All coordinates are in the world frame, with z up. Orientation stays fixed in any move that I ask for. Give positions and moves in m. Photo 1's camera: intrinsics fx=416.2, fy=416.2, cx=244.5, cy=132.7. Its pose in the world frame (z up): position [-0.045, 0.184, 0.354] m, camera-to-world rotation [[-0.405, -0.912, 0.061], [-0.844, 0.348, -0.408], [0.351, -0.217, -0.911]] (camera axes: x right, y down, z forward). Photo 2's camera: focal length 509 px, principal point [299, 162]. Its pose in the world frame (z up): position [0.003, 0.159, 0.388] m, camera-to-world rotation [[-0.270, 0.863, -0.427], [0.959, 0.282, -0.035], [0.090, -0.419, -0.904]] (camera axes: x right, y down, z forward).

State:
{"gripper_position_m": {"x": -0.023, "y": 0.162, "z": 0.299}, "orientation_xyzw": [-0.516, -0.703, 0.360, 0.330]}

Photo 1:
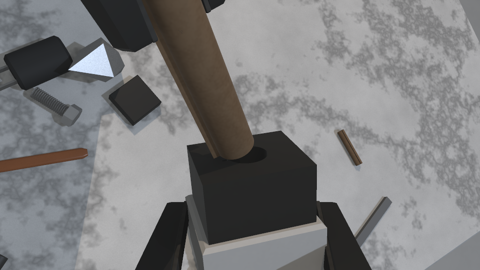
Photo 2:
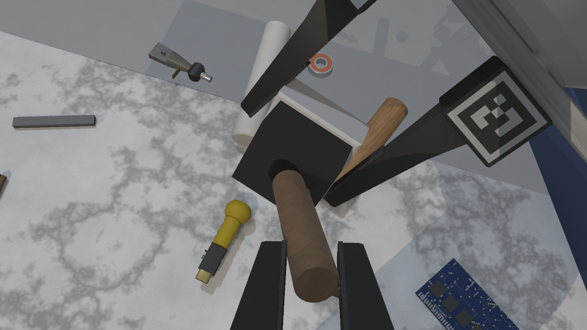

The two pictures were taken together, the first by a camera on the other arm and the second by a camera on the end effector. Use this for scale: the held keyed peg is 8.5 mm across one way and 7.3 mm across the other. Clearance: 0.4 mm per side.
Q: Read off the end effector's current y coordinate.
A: 0.162 m
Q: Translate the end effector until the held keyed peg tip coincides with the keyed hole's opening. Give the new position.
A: {"x": -0.025, "y": 0.160, "z": 0.298}
